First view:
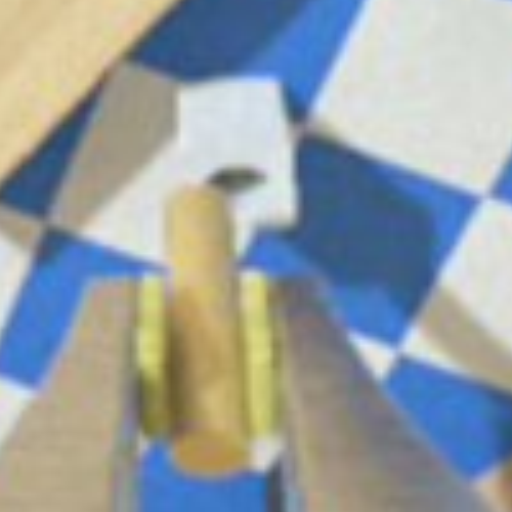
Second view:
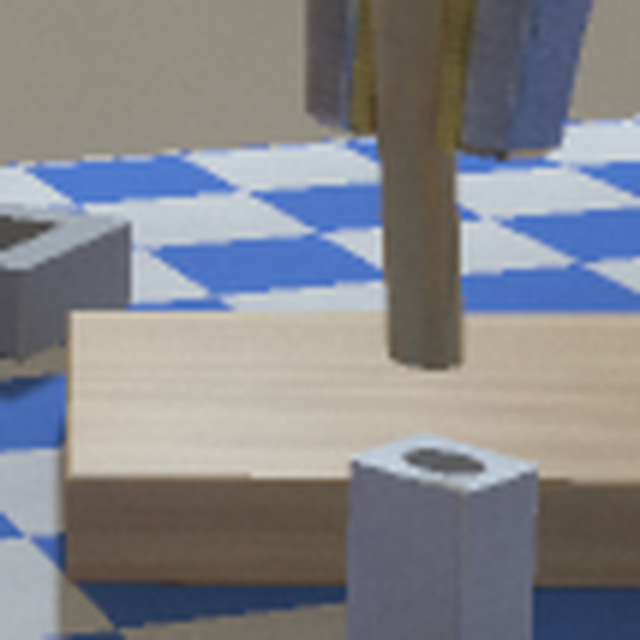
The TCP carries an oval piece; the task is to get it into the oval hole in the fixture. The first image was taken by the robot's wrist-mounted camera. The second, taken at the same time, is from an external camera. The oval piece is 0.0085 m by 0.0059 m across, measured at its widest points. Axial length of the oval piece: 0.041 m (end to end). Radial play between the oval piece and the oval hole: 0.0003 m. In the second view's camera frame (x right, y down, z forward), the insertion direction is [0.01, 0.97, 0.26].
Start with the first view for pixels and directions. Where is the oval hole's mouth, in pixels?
(237, 187)

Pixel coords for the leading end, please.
(198, 203)

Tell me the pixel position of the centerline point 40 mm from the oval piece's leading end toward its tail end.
(210, 444)

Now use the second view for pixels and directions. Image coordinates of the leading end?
(425, 357)

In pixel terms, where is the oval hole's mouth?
(444, 462)

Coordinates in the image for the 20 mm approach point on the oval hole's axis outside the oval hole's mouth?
(452, 265)

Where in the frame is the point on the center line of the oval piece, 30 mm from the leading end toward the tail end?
(413, 67)

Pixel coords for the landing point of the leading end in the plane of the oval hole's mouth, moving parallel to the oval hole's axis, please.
(422, 443)

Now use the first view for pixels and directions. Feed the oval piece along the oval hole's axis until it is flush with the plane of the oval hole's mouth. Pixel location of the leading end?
(196, 169)

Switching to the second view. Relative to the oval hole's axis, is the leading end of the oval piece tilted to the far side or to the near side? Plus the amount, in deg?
far side, 5.5°

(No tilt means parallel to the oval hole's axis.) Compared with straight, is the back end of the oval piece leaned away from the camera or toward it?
Toward the camera

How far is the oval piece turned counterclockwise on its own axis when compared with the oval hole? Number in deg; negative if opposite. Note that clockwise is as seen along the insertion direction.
0.0

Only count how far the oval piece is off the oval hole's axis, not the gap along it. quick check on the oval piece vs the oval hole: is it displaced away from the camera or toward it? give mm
away from the camera, 5.5 mm

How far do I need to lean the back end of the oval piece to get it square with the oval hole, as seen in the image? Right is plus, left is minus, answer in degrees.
4.2°

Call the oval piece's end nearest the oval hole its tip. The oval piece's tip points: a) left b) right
b
